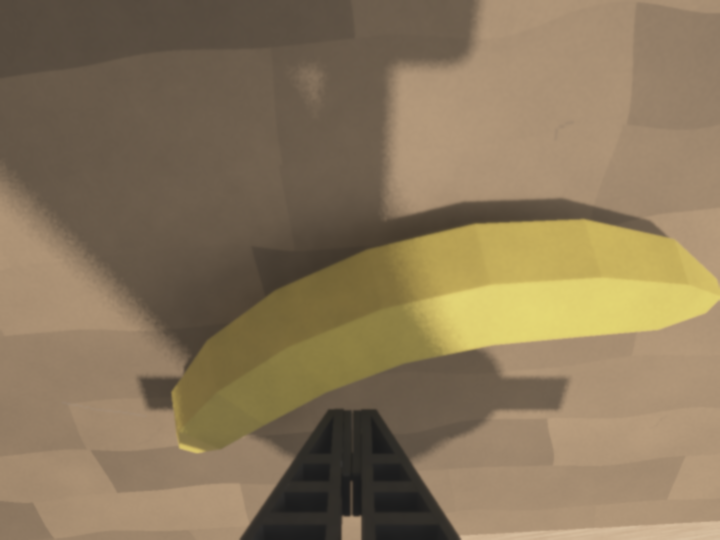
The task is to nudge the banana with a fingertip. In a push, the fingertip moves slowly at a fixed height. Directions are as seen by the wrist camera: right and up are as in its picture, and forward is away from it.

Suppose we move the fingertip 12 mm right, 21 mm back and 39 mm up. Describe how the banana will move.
It slides, and turns clockwise by about 20° (seen from above).

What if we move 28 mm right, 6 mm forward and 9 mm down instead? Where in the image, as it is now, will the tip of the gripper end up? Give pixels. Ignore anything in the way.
(447, 454)
